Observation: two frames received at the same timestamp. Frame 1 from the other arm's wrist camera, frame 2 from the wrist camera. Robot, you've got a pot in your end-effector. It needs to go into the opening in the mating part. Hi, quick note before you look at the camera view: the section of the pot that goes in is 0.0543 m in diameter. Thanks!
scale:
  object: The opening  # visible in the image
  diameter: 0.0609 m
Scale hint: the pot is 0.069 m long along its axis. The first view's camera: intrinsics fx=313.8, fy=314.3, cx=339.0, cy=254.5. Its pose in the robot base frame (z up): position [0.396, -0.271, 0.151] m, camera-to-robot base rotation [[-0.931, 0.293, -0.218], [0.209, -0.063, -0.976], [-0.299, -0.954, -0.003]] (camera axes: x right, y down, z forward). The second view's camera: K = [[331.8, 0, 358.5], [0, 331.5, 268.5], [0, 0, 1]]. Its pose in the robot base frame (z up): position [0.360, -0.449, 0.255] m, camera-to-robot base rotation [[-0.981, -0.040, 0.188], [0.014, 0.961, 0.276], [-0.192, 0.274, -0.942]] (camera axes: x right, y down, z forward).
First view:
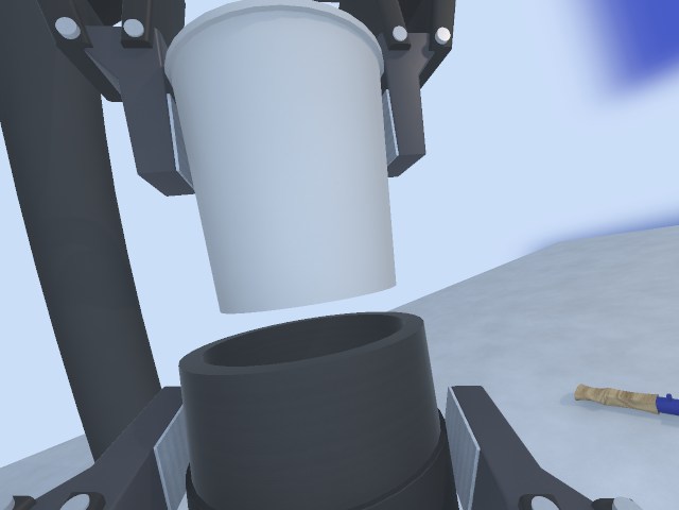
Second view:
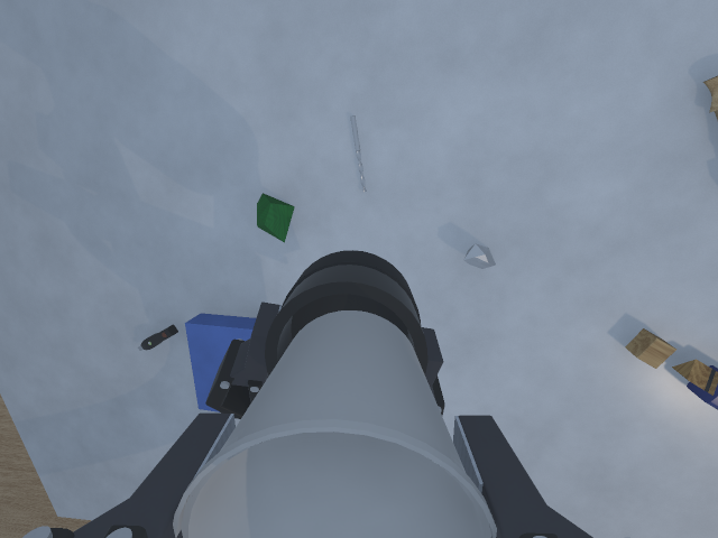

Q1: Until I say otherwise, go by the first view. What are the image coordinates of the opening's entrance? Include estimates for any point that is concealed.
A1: (306, 333)
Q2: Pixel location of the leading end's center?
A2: (310, 296)
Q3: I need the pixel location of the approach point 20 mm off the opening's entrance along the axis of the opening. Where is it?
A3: (297, 270)
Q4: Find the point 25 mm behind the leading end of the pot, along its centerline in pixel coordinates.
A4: (299, 218)
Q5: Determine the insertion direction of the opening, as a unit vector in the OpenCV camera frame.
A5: [0.15, 0.99, -0.05]
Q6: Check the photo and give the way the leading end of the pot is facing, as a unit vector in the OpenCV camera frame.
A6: [0.14, 0.99, -0.04]
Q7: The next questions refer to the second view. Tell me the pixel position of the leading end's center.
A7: (351, 372)
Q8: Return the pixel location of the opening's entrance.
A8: (345, 359)
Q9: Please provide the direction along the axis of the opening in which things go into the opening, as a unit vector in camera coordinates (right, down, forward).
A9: [0.03, -0.26, 0.97]
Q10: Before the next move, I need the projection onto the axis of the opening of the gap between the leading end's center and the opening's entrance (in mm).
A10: 11
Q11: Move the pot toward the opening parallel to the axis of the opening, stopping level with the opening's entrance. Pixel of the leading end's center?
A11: (352, 358)
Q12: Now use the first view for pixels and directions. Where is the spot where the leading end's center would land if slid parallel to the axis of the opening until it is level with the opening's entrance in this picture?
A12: (315, 331)
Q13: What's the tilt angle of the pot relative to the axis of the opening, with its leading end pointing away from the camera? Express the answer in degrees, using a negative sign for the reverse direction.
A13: +0.7
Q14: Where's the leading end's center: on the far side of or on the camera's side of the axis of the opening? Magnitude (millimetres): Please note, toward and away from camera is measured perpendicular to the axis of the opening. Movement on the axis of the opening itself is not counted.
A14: 1 mm to the far side
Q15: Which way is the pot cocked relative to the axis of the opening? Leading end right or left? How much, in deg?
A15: 0.0 degrees
